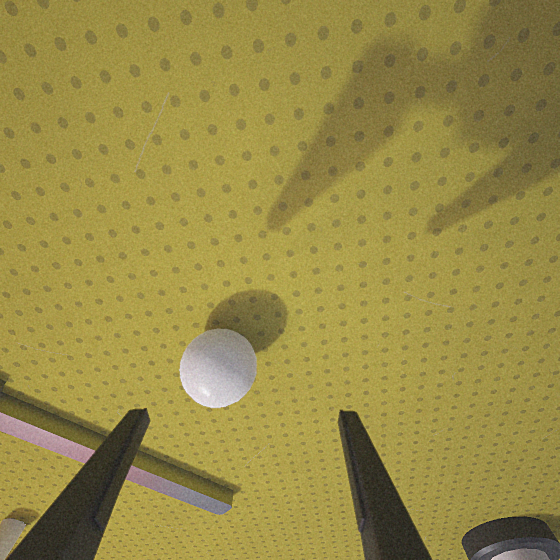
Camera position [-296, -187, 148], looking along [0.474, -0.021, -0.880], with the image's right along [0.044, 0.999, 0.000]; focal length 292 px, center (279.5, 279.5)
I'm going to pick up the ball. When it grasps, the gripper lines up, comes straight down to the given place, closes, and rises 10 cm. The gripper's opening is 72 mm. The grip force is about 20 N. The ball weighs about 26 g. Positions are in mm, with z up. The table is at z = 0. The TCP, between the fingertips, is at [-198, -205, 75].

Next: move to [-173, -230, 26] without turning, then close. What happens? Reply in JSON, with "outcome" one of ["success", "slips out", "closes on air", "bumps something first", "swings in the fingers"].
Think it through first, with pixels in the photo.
Open fingertips: [150, 369] and [277, 370]
Their height above the table: 26 mm
Way in: clear.
The fingers overlap it by 17 mm from their tips.
Width at the pads: 42 mm
Once gripped, the pads press on it about 10° from head-on.
Weight: about 26 g
Center of mass: [219, 366], 2 mm horizontally from the middle of where it's gripped
The pads can hold that.
Answer: {"outcome": "success"}
